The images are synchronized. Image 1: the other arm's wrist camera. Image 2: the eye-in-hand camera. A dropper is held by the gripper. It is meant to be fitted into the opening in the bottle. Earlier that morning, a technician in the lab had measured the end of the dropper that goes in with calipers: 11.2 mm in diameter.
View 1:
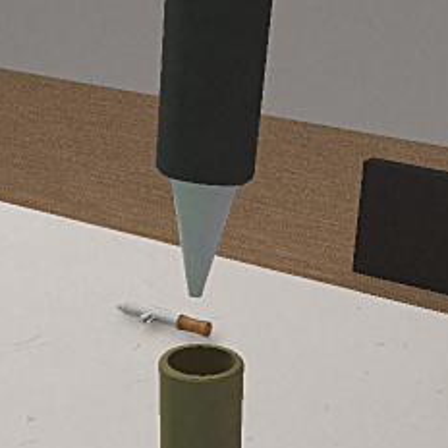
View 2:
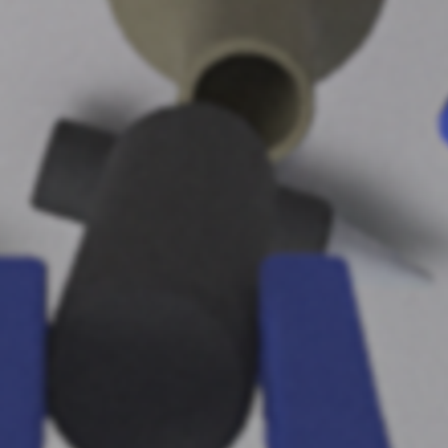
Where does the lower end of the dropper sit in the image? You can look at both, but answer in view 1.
[194, 295]
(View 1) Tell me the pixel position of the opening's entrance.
[201, 360]
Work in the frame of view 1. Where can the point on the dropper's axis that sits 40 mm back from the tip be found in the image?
[215, 34]
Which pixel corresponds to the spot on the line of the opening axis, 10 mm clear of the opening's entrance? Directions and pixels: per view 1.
[201, 306]
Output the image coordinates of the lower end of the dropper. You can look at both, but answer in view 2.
[203, 125]
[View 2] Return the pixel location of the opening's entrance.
[246, 103]
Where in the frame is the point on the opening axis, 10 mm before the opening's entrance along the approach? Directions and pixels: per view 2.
[246, 141]
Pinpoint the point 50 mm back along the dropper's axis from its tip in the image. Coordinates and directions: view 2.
[165, 298]
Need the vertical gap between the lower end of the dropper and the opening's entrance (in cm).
1.00 cm
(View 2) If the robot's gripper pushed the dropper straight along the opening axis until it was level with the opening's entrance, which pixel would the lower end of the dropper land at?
[205, 88]
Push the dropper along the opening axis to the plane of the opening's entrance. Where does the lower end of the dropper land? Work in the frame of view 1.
[194, 349]
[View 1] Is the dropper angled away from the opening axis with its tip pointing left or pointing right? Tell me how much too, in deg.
Left, 4°
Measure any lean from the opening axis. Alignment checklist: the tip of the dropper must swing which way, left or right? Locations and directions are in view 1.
right
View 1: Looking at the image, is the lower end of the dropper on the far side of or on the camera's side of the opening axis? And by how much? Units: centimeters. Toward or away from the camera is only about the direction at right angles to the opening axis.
Far side, 0.45 cm
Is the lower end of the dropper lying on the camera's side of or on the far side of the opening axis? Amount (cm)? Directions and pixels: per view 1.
Far side, 0.45 cm
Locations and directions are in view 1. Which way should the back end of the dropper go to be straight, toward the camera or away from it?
Toward the camera, by 6°.
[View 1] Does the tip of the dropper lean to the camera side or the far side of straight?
It leans to the camera side, by 6°.
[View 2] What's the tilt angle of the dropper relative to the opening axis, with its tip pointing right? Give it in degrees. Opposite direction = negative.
3
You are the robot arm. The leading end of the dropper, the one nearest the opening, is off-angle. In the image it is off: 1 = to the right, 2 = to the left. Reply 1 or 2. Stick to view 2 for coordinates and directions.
1
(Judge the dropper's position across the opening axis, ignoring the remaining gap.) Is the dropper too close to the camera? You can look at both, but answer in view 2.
Yes.
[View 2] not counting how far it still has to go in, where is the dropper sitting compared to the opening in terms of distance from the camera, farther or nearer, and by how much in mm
nearer, 1.6 mm
